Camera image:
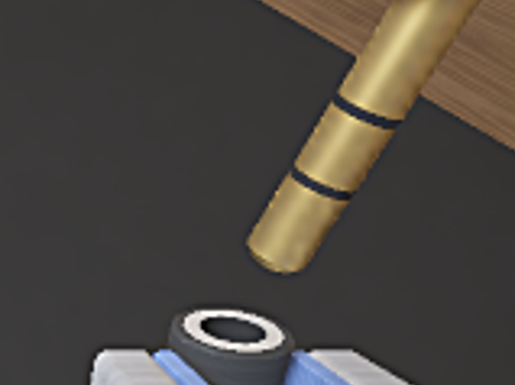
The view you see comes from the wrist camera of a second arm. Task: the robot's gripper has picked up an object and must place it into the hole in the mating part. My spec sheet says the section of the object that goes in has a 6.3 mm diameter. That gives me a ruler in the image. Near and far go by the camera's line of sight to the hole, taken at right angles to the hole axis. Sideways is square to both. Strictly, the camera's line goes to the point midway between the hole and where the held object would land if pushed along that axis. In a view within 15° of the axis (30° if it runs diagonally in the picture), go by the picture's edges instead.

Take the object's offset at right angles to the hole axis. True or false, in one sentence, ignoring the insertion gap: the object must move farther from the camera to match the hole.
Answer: False, it must not move farther from the camera.
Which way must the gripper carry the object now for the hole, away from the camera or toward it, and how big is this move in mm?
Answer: Toward the camera, 2 mm.
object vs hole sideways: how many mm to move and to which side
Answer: 2 mm, left
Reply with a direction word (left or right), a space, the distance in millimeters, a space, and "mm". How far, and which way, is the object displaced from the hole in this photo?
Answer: right 2 mm
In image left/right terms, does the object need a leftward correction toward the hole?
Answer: Yes
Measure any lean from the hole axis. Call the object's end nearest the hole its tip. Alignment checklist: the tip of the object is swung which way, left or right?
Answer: left
